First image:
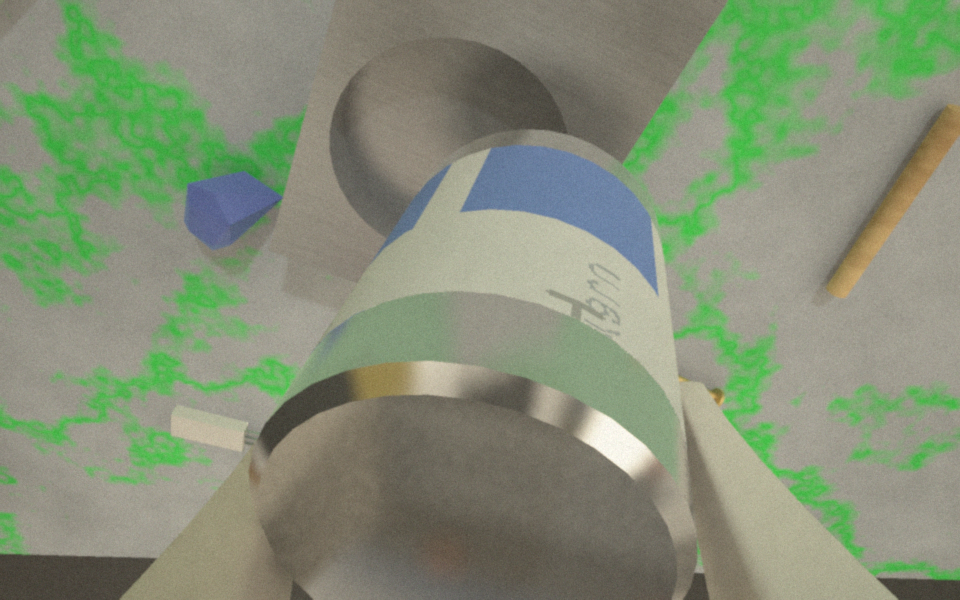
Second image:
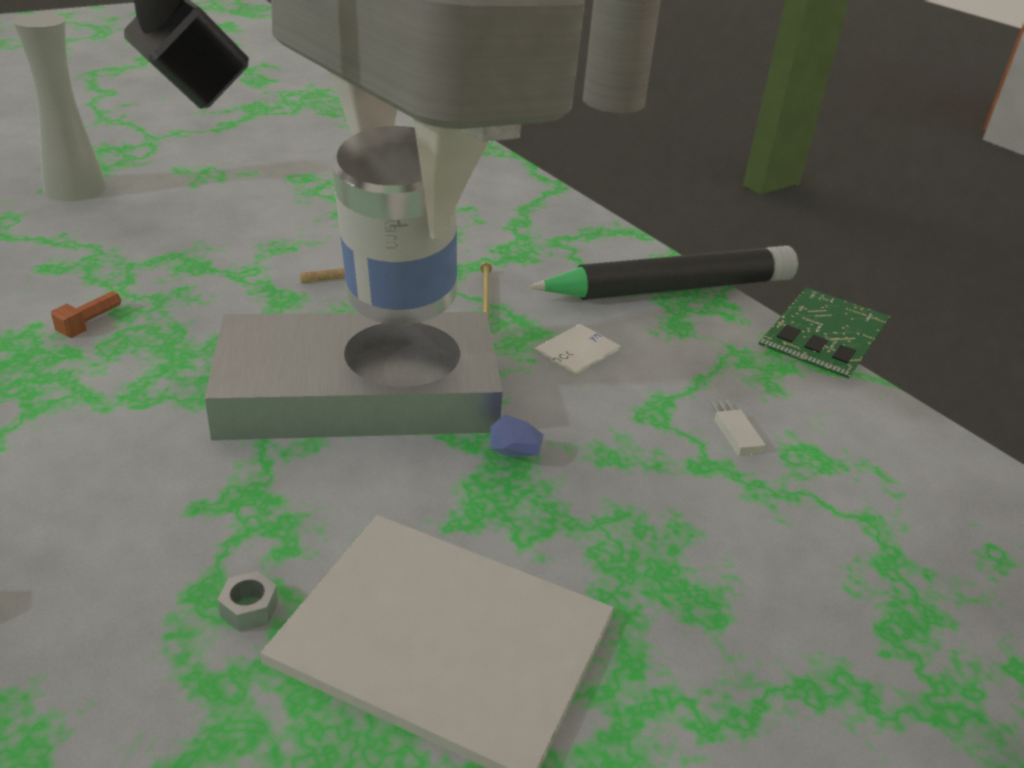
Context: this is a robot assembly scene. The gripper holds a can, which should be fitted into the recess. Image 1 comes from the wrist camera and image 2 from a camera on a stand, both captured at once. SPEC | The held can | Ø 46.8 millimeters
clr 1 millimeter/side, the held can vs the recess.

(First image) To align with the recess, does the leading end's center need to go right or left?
left

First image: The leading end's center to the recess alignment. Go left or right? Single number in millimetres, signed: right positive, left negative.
-18.1

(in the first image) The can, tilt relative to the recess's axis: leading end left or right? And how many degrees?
7.0° right

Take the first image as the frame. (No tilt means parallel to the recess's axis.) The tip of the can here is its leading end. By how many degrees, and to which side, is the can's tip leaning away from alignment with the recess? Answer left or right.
7.0 degrees, right

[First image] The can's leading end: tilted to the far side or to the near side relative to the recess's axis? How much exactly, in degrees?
5.8° to the far side

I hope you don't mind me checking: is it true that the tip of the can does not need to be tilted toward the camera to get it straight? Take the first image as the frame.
No

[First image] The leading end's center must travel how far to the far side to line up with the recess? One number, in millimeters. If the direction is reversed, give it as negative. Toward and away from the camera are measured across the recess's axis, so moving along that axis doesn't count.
-6.7
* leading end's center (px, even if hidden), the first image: [531, 248]
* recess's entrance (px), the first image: [448, 161]
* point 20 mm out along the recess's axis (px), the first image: [436, 213]
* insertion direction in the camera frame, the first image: [0.07, -0.63, 0.77]
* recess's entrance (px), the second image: [402, 352]
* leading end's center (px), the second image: [402, 292]
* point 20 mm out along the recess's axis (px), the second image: [402, 311]
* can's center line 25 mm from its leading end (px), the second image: [399, 244]
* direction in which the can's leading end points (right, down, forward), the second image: [-0.03, 0.71, 0.70]
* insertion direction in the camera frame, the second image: [-0.07, 0.81, 0.58]
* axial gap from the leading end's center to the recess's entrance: 17.9 mm
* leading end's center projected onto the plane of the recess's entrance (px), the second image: [402, 327]
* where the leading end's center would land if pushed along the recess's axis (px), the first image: [532, 199]

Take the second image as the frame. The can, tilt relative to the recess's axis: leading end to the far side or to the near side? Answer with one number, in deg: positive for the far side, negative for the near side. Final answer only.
8.6
